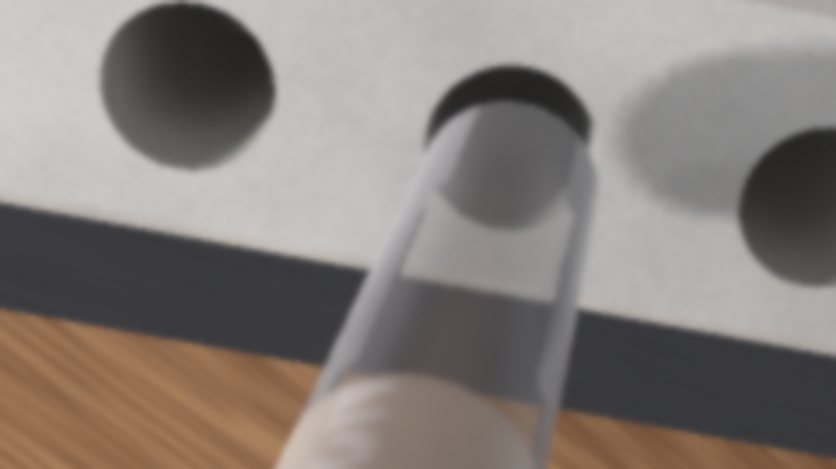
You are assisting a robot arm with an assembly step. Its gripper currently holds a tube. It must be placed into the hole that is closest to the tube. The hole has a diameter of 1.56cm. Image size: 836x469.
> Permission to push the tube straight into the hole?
Not yet. Tilt the tube's back end 6° to the right, pivoting on its tip. Then slide it straight in.
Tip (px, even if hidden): (510, 183)
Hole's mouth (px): (510, 148)
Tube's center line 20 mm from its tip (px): (481, 272)
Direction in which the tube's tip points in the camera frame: [0.10, -0.39, 0.92]
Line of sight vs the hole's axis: 18°
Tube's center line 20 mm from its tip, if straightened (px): (510, 271)
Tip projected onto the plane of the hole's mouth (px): (510, 148)
